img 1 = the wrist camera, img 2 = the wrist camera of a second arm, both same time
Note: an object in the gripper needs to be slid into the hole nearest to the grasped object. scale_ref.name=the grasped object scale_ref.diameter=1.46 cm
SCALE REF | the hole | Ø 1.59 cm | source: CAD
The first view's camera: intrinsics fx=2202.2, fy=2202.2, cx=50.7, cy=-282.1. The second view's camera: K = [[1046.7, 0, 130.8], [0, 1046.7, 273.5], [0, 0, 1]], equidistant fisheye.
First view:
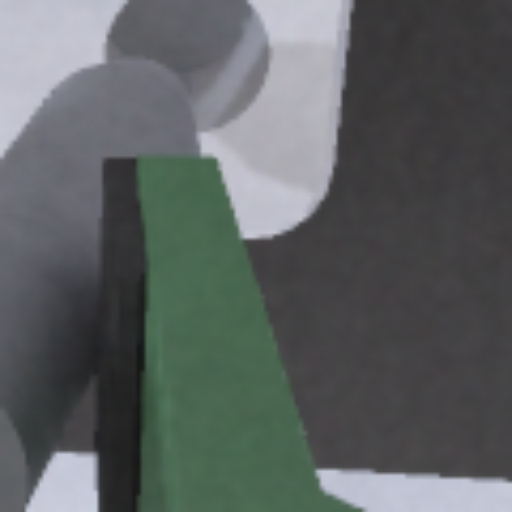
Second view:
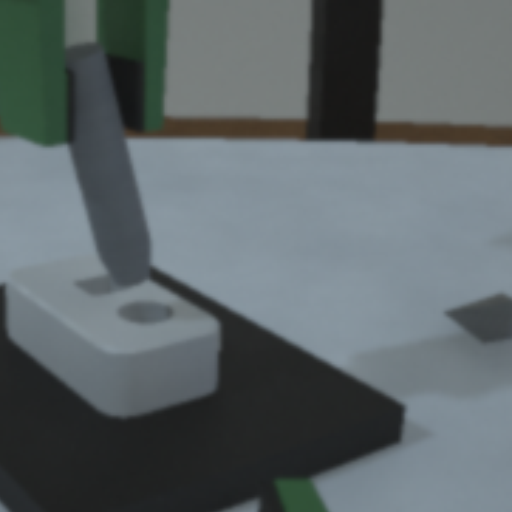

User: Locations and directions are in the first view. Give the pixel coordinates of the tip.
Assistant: (139, 109)
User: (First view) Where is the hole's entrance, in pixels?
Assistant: (187, 56)
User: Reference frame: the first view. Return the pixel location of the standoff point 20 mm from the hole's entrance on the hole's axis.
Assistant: (203, 139)
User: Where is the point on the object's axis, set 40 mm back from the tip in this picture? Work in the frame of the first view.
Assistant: (19, 299)
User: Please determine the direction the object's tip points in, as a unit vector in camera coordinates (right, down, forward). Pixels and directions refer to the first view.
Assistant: [0.26, -0.18, 0.95]
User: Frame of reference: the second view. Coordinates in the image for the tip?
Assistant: (132, 277)
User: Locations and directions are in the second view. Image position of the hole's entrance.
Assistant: (145, 312)
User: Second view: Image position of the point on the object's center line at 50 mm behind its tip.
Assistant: (87, 105)
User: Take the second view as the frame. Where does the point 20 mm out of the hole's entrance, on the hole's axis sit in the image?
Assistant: (146, 243)
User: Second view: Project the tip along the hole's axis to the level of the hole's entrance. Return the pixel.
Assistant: (132, 317)
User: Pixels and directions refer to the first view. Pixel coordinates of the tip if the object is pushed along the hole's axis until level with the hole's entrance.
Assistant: (133, 62)
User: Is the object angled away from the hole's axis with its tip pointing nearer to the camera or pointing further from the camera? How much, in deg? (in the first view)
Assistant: Further, 4°
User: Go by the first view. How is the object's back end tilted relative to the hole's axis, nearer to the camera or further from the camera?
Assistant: Nearer
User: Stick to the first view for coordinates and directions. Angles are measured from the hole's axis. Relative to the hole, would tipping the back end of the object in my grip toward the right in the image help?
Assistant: Yes
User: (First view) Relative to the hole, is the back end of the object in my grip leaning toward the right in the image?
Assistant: No
